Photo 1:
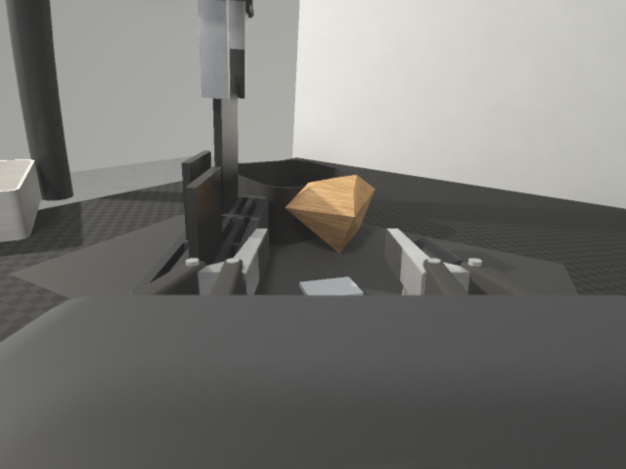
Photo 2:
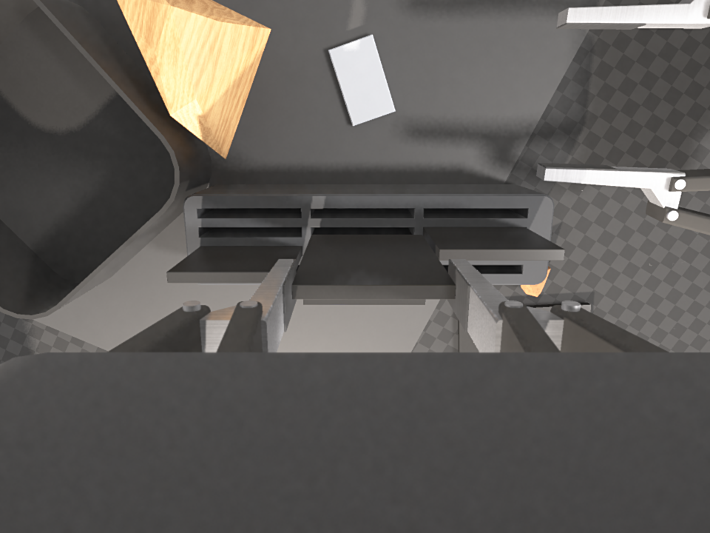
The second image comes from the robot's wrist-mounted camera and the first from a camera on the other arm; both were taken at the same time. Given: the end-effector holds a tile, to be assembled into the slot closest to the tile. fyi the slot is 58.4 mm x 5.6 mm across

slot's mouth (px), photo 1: [228, 227]
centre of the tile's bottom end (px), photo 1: [228, 202]
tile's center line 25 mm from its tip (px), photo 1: [227, 170]
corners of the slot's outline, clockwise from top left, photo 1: [232, 216], [238, 216], [224, 241], [216, 241]
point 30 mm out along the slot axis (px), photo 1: [228, 190]
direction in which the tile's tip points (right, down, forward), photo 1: [-0.07, 0.93, 0.35]
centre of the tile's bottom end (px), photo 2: [366, 239]
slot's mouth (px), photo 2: [362, 232]
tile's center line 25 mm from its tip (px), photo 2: [368, 250]
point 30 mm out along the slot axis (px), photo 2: [363, 243]
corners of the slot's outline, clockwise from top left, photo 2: [310, 227], [414, 227], [413, 237], [310, 237]
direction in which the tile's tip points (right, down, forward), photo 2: [0.00, -0.26, 0.97]
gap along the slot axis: 2.08 cm
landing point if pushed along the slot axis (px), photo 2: [365, 231]
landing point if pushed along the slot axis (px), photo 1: [228, 228]
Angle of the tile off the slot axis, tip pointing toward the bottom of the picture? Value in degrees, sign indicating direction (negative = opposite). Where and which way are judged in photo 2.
0
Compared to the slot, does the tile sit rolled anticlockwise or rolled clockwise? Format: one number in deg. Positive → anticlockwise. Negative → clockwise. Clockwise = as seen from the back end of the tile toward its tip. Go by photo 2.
0
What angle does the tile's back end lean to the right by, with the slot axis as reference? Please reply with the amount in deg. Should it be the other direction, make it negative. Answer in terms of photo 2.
0
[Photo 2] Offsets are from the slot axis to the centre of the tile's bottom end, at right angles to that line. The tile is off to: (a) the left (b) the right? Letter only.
b
